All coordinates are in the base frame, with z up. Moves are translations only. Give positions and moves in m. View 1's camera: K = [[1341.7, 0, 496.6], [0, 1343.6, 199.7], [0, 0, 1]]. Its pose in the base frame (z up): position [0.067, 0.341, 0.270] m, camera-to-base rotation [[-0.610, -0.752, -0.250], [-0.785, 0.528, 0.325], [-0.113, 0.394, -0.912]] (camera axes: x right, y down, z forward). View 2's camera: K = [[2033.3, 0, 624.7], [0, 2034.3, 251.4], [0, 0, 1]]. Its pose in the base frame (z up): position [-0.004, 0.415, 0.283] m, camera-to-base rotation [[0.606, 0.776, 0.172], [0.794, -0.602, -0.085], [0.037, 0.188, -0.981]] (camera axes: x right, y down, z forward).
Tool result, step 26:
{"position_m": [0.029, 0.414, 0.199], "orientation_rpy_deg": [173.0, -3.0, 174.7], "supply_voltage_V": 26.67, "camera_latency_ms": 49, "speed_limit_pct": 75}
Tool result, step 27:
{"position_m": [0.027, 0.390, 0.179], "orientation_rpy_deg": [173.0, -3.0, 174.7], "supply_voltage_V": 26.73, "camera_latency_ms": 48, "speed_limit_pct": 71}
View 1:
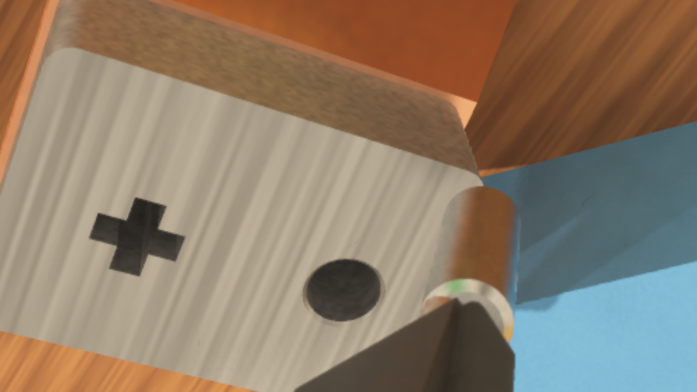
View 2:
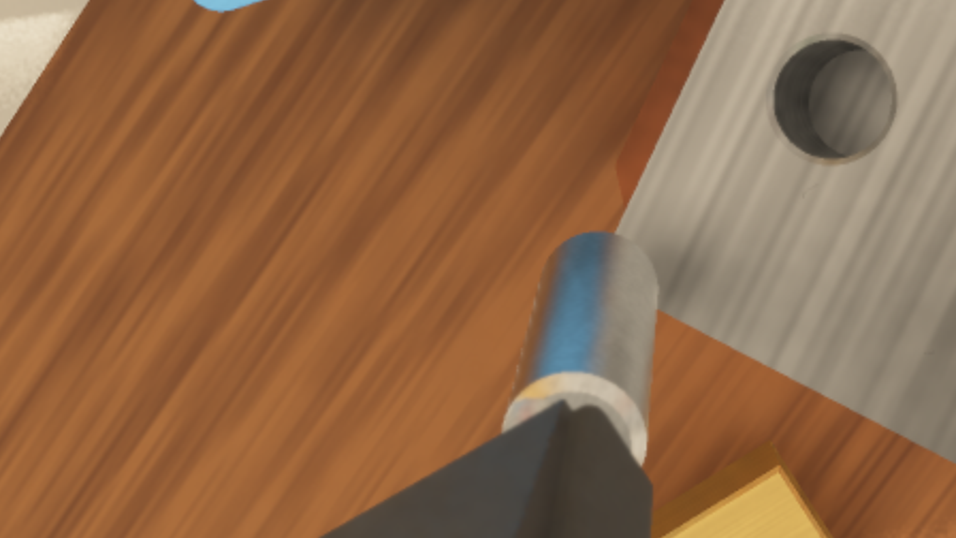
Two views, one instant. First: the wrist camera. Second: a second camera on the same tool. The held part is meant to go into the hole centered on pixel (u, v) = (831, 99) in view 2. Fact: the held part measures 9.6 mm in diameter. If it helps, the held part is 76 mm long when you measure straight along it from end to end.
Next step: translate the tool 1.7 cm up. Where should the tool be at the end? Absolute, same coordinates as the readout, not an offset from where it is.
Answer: [0.027, 0.390, 0.196]
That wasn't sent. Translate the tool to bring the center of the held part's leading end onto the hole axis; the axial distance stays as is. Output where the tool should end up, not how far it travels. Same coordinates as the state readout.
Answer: [0.025, 0.413, 0.182]
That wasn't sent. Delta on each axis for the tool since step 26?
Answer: [-0.002, -0.024, -0.020]
